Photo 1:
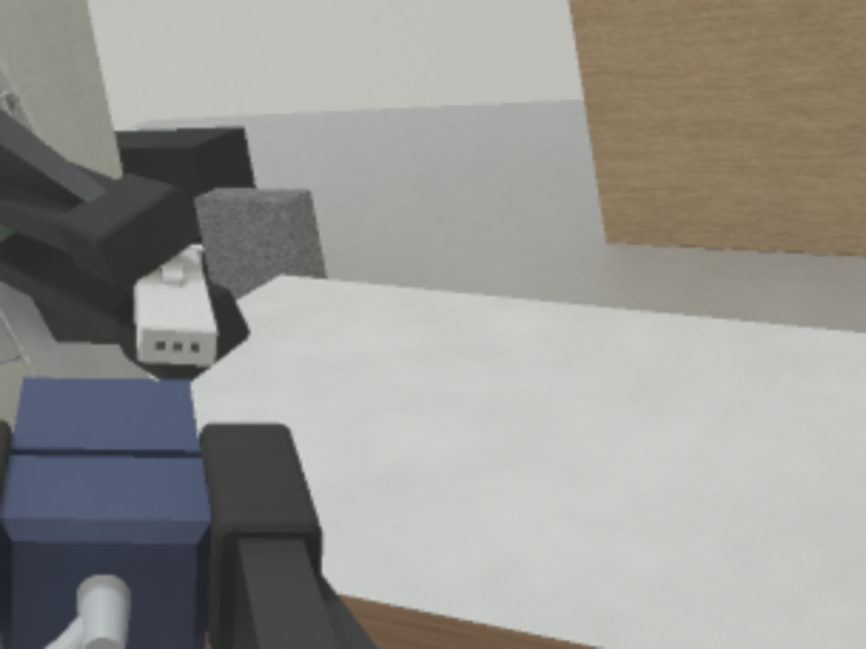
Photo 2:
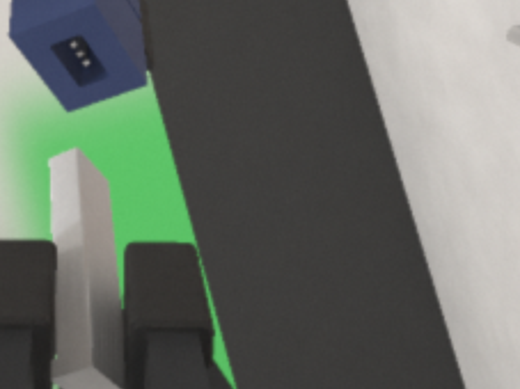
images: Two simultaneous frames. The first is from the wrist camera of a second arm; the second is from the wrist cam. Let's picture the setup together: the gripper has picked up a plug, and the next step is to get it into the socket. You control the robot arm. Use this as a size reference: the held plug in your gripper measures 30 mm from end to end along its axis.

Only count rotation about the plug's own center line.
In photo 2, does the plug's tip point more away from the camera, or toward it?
away

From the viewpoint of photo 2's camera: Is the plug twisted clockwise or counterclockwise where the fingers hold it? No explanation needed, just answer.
counterclockwise

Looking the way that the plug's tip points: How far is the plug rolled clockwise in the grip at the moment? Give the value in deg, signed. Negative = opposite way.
-28.9

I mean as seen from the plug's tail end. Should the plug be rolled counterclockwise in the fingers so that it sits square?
no
